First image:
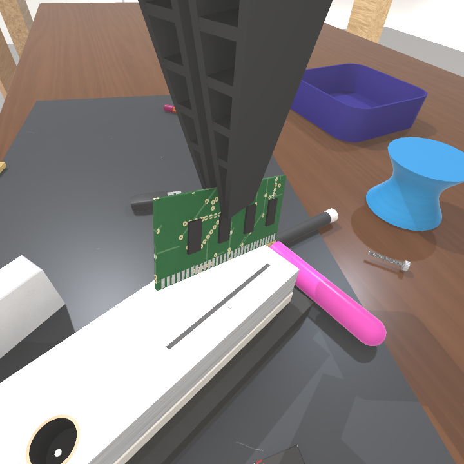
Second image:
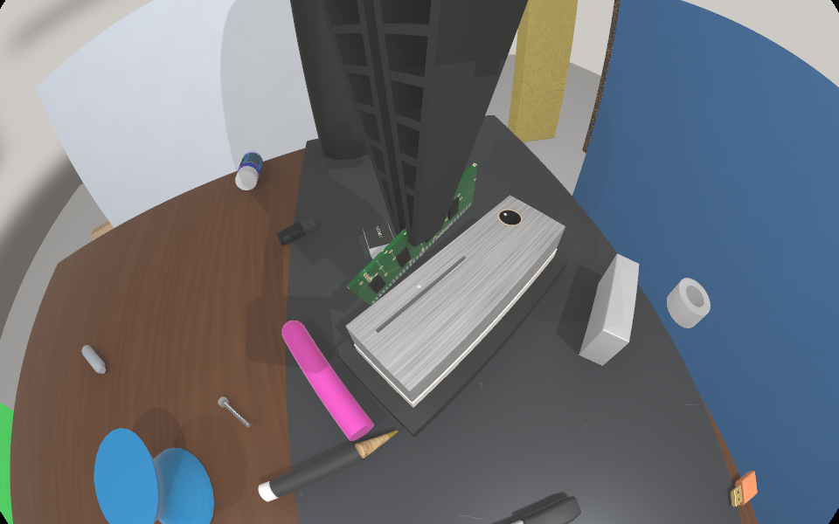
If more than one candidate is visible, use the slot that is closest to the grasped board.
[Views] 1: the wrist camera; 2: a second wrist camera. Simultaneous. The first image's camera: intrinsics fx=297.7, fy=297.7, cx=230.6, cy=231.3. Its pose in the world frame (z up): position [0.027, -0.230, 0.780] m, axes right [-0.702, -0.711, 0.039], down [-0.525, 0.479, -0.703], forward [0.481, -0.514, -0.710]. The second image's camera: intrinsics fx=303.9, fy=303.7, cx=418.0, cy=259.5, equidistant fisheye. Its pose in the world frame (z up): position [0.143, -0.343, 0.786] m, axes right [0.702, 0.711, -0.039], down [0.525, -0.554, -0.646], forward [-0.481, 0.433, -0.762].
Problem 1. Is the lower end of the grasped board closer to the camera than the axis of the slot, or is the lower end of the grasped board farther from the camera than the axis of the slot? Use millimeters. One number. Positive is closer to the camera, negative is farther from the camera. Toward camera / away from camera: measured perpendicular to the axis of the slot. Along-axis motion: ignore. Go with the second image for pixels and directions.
-0.1
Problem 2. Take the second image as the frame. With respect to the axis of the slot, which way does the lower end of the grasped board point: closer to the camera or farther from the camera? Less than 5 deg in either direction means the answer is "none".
farther
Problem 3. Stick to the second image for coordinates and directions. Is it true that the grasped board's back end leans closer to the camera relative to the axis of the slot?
yes
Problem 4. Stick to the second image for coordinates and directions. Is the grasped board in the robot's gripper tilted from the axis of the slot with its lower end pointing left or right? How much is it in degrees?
3 deg right
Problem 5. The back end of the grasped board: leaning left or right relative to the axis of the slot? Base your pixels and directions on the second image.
left
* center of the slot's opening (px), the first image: (224, 301)
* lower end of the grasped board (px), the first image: (226, 260)
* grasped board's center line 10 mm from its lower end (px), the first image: (228, 237)
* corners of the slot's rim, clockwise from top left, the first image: (167, 345), (266, 263), (269, 266), (170, 349)
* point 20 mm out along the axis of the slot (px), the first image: (225, 275)
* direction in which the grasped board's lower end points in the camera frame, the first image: [-0.09, 0.91, 0.40]
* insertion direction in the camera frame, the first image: [-0.04, 0.70, 0.71]
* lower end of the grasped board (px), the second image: (422, 251)
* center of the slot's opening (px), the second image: (424, 291)
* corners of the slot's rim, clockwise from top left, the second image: (376, 329), (463, 256), (466, 258), (379, 332)
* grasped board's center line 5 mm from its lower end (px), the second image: (421, 247)
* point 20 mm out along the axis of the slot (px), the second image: (423, 266)
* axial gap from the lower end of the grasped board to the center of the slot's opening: 30.2 mm
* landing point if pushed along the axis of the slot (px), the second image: (424, 291)
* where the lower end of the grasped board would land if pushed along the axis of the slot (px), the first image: (224, 301)
